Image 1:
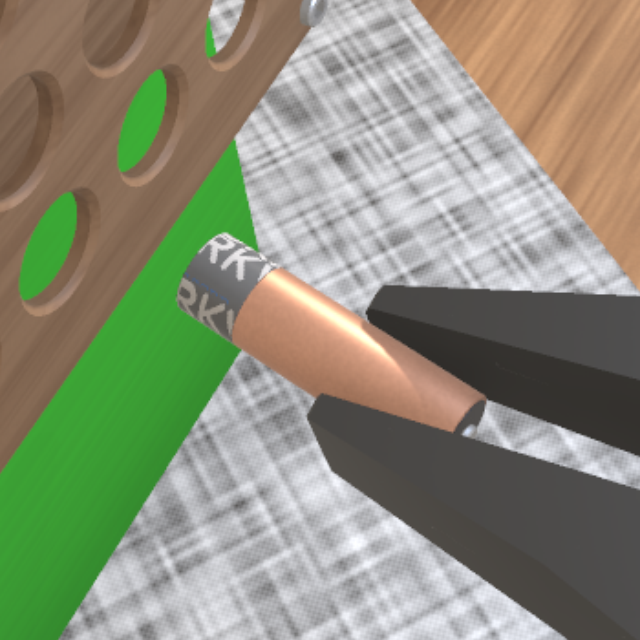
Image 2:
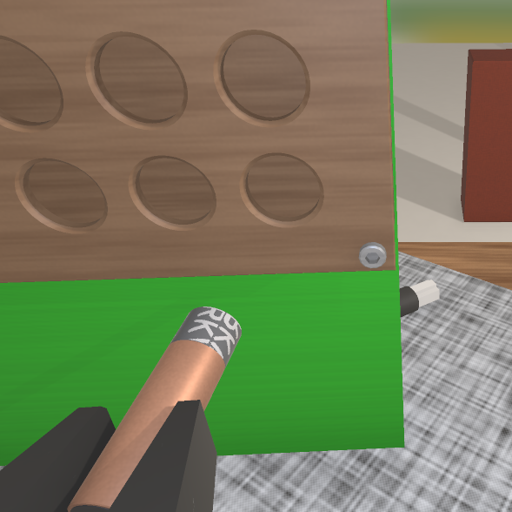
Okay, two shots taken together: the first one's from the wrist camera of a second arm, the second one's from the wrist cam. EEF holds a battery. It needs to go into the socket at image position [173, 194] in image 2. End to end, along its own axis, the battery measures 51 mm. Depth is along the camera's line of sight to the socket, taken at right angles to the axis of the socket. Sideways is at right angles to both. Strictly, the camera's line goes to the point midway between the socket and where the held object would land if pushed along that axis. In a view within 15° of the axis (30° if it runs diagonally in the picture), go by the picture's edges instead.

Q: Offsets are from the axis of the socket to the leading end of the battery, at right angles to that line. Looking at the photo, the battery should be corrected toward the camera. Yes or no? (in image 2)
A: Yes
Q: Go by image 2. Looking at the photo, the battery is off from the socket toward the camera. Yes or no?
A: No
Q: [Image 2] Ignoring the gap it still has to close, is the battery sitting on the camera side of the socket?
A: No
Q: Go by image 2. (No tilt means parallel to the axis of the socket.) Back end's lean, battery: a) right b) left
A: b
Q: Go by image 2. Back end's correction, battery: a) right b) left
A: a
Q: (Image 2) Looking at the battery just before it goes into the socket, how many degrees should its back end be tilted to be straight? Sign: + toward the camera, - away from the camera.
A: +9°
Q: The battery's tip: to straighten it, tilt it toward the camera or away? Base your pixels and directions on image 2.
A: Away, by 9°.
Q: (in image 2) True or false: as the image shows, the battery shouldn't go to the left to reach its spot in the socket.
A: False
